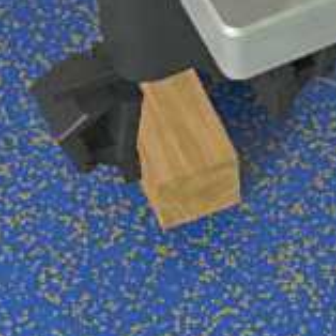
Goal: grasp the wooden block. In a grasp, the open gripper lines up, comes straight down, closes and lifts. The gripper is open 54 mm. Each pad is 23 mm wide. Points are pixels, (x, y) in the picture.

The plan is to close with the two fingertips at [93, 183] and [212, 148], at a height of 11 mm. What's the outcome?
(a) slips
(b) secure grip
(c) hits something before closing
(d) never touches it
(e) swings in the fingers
c
